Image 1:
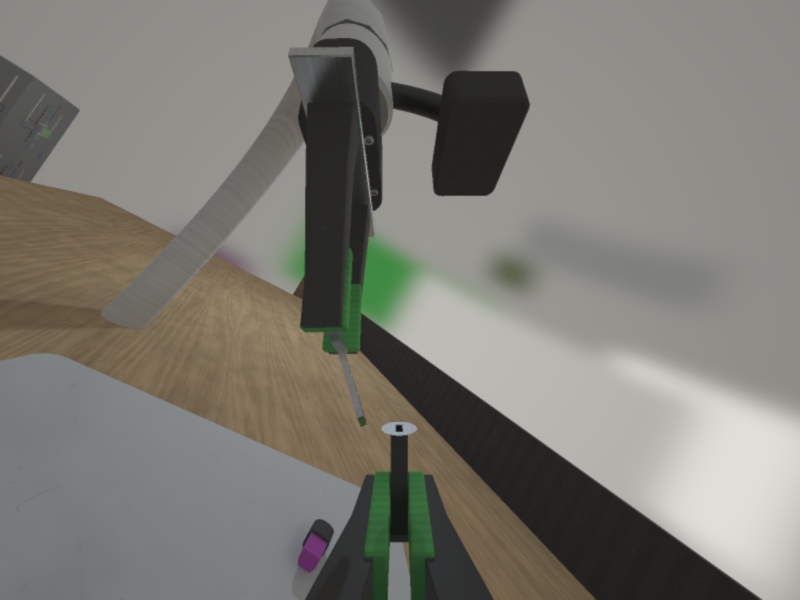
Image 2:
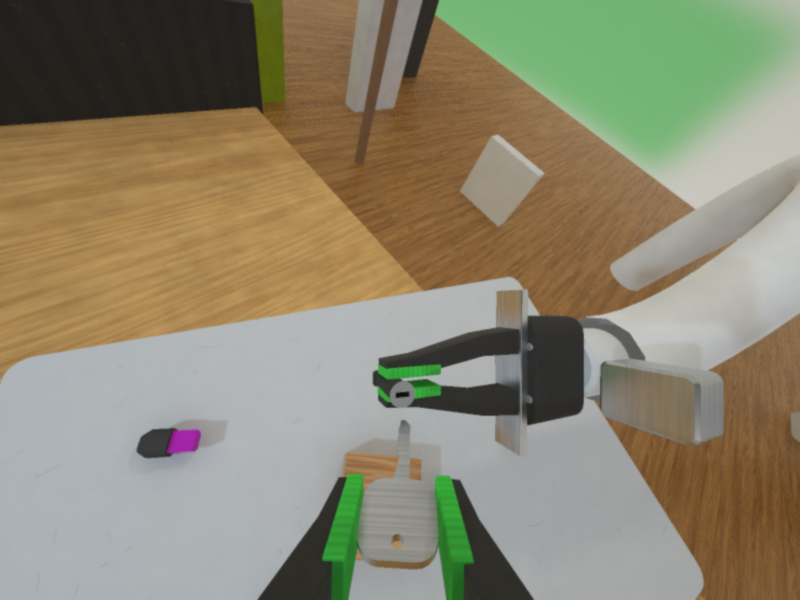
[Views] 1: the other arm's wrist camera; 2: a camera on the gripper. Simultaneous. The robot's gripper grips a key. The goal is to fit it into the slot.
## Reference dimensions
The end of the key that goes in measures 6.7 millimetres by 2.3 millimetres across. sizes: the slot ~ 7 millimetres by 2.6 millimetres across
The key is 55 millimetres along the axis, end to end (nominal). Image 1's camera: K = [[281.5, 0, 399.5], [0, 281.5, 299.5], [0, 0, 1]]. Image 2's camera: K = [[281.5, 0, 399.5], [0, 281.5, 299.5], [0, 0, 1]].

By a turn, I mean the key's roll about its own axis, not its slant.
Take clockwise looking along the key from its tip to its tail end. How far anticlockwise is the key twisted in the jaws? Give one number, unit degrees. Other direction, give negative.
0
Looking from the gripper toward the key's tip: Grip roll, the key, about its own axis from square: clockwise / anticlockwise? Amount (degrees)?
0°
